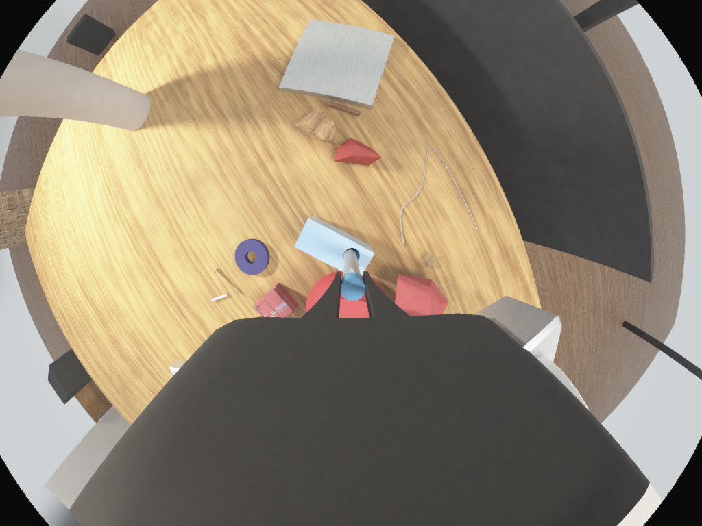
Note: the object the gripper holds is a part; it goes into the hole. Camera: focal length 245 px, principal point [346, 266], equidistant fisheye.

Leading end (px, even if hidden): [350, 255]
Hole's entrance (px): [351, 255]
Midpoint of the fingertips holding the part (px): [352, 277]
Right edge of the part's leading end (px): [355, 255]
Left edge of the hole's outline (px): [343, 255]
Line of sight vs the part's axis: 12 degrees

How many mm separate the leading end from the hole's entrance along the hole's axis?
Unclear when looking along the axis: about 0 to 20 mm. A side view would help.
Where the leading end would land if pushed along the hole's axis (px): [350, 255]
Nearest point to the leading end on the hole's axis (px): [351, 255]
